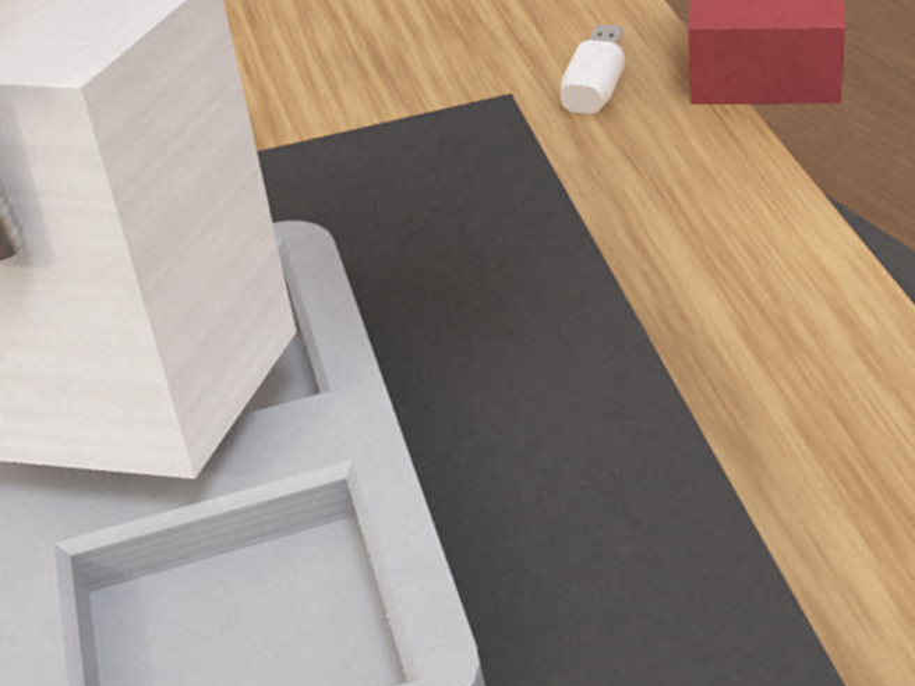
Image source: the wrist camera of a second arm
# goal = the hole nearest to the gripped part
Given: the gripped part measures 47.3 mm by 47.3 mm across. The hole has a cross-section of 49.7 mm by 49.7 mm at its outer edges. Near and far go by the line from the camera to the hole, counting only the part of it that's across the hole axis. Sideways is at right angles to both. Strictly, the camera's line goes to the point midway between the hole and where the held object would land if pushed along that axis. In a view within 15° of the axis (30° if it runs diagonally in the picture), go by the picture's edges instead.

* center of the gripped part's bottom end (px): (131, 391)
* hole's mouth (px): (174, 343)
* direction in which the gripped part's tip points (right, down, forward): [0.03, 0.78, 0.62]
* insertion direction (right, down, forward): [0.04, 0.69, 0.72]
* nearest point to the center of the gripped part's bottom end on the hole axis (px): (164, 315)
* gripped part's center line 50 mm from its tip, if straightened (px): (37, 165)
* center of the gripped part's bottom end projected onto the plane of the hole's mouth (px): (142, 419)
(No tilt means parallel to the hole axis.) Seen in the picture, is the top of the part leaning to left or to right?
right
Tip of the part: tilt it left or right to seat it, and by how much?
Right by 4°
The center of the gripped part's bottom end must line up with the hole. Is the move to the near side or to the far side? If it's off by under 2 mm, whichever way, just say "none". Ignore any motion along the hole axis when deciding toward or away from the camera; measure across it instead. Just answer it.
far side
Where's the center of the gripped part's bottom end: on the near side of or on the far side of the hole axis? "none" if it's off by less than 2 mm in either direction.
near side
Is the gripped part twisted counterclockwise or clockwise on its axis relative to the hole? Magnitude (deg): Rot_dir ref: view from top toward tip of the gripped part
clockwise, 30°
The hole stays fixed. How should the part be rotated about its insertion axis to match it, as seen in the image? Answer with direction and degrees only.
counterclockwise 30 degrees
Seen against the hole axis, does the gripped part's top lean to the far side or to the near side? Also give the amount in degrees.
far side, 7°
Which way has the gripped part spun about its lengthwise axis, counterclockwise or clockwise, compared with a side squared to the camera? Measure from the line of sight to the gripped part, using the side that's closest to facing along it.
clockwise
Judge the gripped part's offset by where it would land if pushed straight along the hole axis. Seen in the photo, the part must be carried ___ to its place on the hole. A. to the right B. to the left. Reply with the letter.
A
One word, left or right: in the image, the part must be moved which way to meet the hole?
right
